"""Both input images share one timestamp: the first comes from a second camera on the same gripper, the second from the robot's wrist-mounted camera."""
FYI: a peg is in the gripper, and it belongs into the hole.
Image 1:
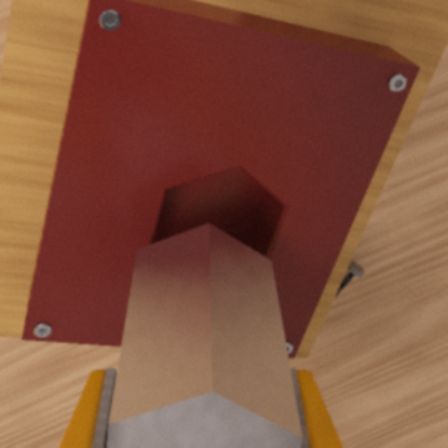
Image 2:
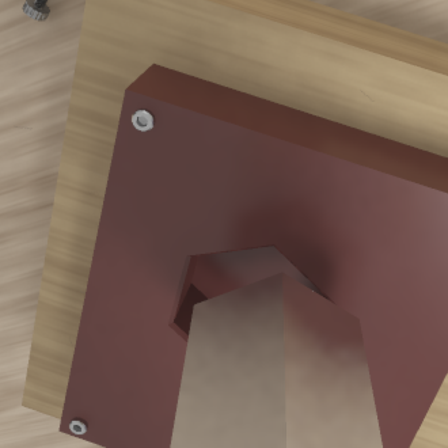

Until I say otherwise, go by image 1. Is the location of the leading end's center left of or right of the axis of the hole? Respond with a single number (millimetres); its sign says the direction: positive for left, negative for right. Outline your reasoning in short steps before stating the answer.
Leading end at (200, 285), hole at (218, 229)
Gap along the axis ≈ 16.5 mm
Pushed straight in, it lands at (191, 246)
Its miss has a component of 30.6 px left
Scale that way ≈ 3.4 px/mm
Offset = 30.6 / 3.4 = 9.0 mm
=> +9.0
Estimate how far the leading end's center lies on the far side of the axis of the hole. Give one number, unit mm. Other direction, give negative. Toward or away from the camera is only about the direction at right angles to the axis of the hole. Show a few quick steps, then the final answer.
Image 1: leading end at (200, 285), hole at (218, 229)
Image 2: leading end at (272, 349), hole at (250, 316)
Let g be the gap along the axis, d the offset away from image 1's camera, and s the offset to the right in image 1
s ≈ -9.0 mm
In image 1 it looks 12.5 mm out along the axis: 0.62 g + 0.78 d + 0.03 s = 12.5
In image 2 it looks 5.3 mm out along the axis: 0.64 g - 0.69 d + 0.34 s = 5.3
Solving: g = 16.5 mm, d = 3.2 mm
=> +3.2
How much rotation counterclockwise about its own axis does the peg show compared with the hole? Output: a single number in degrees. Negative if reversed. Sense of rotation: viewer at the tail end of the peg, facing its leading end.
+9
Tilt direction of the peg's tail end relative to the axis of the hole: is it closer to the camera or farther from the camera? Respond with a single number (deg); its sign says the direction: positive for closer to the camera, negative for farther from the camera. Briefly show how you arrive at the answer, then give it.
Leading end at (200, 285)
30 mm back along its center line: (200, 383)
If it were straight, that would be at (222, 382)
The difference has a component of 3.9 px closer to the camera
At about 3.18 px/mm, that's 3.9 / 3.18 = 1.2 mm
Its tail end leans asin(1.2 / 30) = 2° that way, so its leading end points farther from the camera
=> +2
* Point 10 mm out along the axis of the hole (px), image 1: (225, 251)
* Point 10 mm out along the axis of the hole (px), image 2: (242, 343)
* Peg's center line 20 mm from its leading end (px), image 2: (272, 423)
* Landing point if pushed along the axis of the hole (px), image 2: (283, 302)
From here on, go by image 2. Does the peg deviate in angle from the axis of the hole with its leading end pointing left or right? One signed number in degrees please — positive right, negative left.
-9
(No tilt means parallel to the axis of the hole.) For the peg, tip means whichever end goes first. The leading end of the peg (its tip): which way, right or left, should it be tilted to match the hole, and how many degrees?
Right, 9°
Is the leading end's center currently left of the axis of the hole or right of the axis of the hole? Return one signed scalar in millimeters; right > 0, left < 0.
+6.8
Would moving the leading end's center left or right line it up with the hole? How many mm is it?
Left, 6.8 mm
